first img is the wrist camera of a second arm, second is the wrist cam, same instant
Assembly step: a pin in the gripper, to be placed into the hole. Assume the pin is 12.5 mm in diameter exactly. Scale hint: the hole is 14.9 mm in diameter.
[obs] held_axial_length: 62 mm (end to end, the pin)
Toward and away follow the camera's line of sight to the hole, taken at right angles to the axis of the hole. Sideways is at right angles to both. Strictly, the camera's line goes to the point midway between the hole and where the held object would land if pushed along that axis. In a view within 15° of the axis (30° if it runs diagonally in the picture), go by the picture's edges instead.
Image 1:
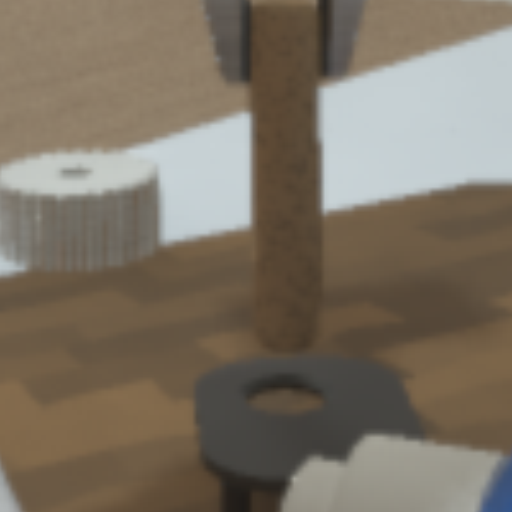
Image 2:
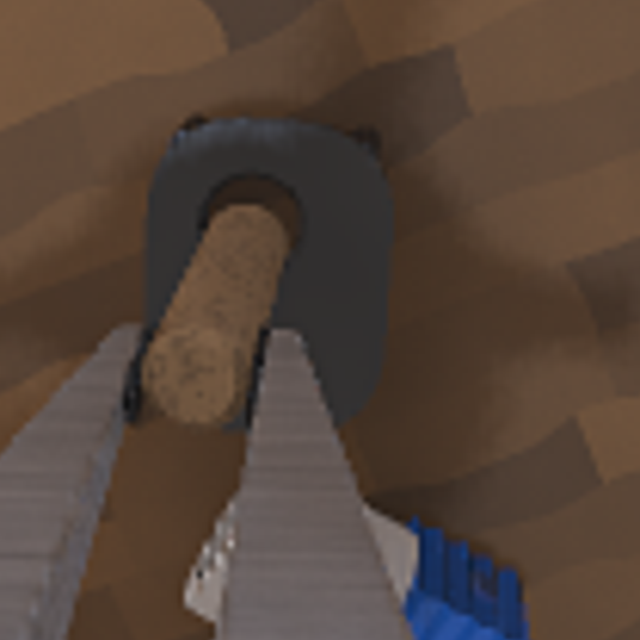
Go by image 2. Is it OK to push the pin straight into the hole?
Yes. It's lined up and straight, so guide it straight in.
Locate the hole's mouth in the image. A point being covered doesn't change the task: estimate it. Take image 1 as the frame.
[286, 392]
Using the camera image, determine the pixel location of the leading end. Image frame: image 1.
[286, 342]
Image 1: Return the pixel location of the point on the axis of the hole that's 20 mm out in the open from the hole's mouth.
[286, 290]
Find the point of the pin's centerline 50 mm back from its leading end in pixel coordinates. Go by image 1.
[284, 71]
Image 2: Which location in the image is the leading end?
[246, 242]
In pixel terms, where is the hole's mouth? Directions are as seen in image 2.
[252, 226]
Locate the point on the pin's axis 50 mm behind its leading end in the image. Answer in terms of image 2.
[206, 349]
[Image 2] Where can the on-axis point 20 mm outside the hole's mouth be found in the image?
[240, 259]
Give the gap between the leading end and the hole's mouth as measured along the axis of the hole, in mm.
10.1 mm
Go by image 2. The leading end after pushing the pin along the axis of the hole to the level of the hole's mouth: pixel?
[252, 226]
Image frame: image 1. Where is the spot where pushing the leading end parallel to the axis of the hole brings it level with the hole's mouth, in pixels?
[286, 392]
